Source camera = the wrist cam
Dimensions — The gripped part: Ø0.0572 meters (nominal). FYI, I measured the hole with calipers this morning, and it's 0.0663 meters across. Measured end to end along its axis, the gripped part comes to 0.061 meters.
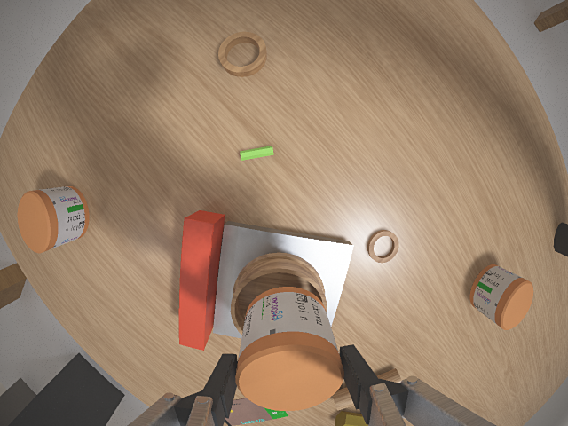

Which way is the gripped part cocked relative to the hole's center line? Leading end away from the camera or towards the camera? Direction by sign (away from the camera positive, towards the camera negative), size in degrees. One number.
-4.0
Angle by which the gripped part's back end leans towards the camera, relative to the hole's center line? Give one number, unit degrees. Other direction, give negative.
-4.0
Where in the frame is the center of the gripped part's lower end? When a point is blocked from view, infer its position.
[286, 319]
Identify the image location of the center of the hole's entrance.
[279, 313]
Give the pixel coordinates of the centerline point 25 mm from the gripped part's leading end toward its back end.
[287, 342]
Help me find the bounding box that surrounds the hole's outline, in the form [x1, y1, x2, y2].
[234, 272, 323, 347]
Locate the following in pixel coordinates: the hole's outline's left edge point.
[234, 313]
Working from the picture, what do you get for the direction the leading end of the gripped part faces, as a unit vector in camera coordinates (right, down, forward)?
[-0.01, -0.21, 0.98]
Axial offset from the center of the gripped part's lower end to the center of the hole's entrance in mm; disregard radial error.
9.4 mm
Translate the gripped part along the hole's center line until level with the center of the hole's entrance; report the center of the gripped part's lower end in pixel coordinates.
[285, 312]
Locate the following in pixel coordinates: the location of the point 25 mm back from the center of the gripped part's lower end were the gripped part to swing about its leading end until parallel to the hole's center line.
[287, 340]
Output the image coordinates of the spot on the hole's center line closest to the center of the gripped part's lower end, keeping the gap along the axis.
[279, 319]
